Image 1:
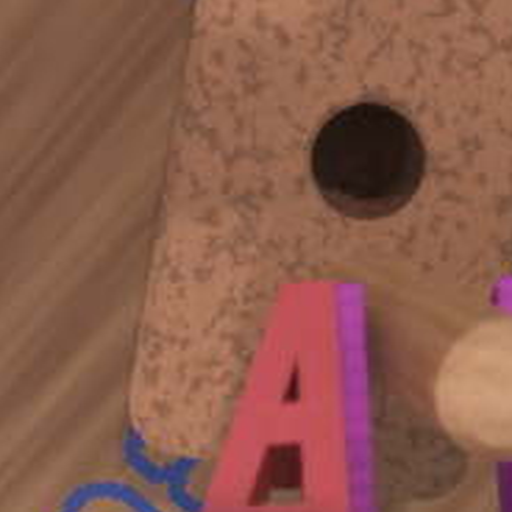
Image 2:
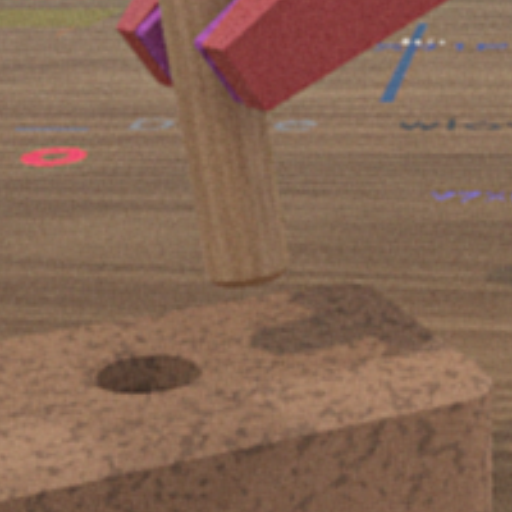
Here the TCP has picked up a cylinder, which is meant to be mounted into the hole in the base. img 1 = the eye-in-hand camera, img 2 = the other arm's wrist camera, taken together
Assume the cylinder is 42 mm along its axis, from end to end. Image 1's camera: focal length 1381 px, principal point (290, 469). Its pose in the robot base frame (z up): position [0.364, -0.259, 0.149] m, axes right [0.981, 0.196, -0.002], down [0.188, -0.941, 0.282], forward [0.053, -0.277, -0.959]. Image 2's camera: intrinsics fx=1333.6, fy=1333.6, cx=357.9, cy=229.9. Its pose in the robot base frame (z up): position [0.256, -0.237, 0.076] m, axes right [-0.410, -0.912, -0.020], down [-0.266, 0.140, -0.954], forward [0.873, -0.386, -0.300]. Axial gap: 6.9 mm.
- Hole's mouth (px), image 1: (368, 162)
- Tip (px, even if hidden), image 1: (360, 302)
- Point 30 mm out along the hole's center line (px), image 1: (391, 193)
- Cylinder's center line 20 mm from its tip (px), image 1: (417, 337)
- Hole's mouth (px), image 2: (148, 369)
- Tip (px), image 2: (249, 279)
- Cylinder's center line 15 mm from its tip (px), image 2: (224, 128)
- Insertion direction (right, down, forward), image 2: [0.02, 0.95, 0.30]
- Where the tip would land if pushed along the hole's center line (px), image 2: (253, 344)
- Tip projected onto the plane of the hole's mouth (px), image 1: (356, 290)

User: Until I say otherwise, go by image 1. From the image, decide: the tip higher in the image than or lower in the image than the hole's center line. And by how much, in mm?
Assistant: 11.2 mm lower

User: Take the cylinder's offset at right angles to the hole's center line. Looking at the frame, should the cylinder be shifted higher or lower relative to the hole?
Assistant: Higher

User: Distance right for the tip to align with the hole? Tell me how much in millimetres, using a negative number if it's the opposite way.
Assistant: 0.8

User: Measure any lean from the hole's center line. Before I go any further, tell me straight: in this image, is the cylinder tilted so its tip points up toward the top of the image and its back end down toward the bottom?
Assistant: No

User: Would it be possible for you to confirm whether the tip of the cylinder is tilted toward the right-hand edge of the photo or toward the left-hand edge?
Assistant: It is tilted toward the left-hand edge.

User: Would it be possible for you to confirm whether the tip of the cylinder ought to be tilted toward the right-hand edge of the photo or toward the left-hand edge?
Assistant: It ought to be tilted toward the right-hand edge.

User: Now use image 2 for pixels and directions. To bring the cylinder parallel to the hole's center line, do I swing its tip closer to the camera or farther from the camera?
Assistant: Farther

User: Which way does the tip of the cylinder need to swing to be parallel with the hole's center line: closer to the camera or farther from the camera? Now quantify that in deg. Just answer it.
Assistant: 7 degrees farther
